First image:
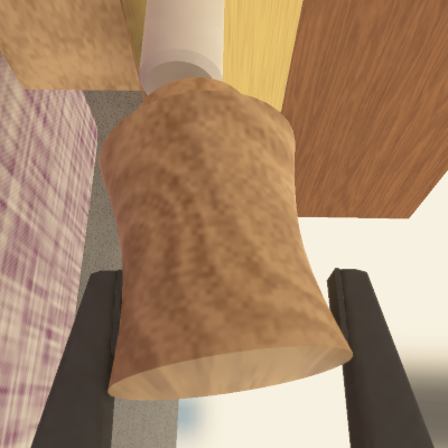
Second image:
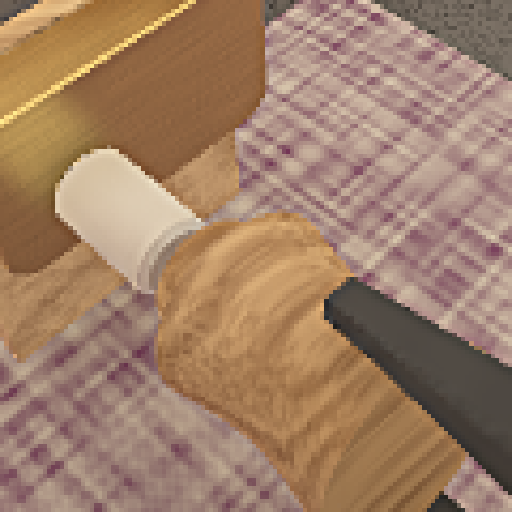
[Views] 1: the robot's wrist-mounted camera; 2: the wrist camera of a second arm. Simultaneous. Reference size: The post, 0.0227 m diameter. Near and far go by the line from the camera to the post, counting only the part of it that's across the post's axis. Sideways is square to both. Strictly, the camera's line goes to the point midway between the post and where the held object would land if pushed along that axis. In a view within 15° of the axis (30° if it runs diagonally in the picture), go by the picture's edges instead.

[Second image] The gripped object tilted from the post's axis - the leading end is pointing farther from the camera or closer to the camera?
farther
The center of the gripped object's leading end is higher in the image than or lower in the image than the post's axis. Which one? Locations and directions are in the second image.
higher
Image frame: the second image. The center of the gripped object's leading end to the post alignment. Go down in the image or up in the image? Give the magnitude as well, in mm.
down, 2.3 mm
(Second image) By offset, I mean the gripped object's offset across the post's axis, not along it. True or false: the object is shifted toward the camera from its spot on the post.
True
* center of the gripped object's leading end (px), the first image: (192, 120)
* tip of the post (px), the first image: (180, 87)
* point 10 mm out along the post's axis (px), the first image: (178, 117)
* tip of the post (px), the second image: (178, 261)
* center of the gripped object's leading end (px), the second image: (207, 274)
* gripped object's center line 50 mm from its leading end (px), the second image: (352, 399)
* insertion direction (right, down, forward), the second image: [-0.71, -0.51, 0.48]
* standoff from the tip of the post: 10.1 mm
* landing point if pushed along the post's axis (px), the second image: (179, 250)
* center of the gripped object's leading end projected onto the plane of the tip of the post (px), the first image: (193, 90)
